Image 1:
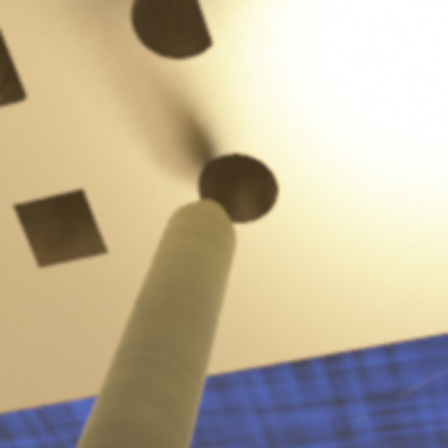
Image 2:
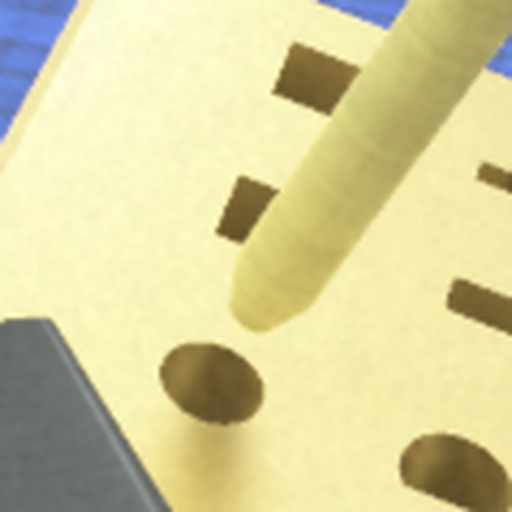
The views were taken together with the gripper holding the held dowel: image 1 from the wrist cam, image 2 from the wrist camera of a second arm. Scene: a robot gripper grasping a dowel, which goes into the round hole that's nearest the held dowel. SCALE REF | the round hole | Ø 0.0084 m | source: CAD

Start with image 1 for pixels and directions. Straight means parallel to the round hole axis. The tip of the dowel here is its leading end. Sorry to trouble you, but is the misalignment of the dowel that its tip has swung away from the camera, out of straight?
Yes

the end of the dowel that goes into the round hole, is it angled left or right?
right

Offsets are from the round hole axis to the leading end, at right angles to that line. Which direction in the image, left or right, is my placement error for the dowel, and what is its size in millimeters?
Left, 3.0 mm

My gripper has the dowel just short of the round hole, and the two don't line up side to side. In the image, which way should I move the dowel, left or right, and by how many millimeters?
Right, 3.0 mm

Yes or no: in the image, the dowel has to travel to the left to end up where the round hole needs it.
No
